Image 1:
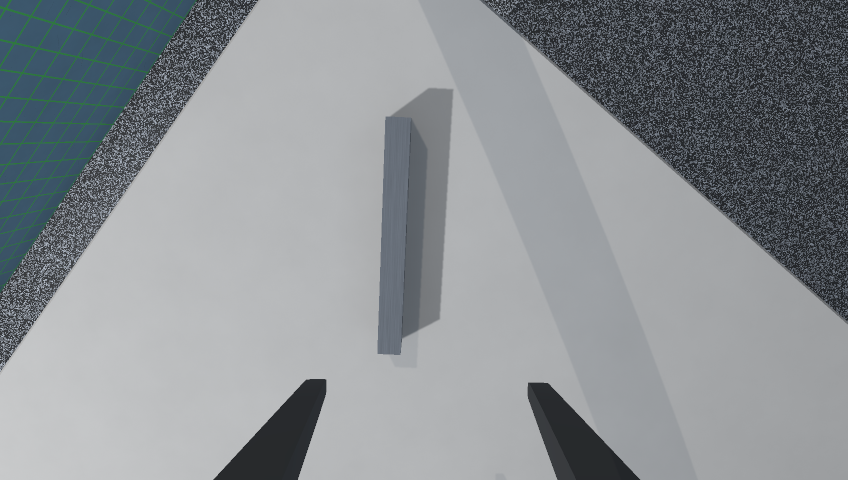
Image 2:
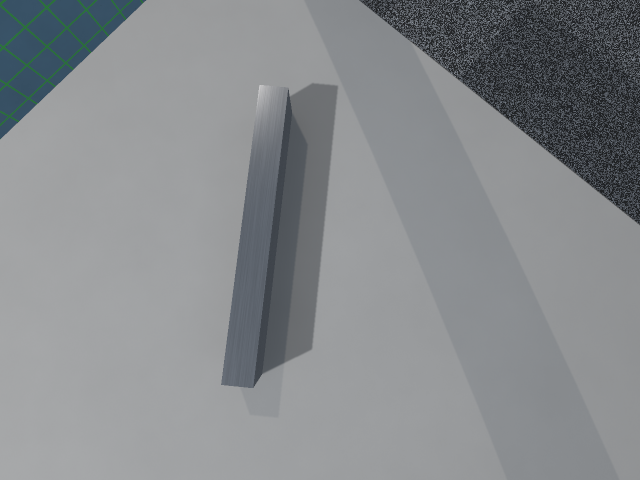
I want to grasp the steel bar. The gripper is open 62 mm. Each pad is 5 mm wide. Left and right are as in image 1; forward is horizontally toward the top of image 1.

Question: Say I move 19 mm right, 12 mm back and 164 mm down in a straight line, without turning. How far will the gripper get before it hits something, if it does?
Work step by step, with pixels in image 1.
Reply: Path of the gripper's tip: [427, 386] to [455, 278]
Height above the table: 230 mm to 66 mm
Nothing is in the way.
Answer: All the way
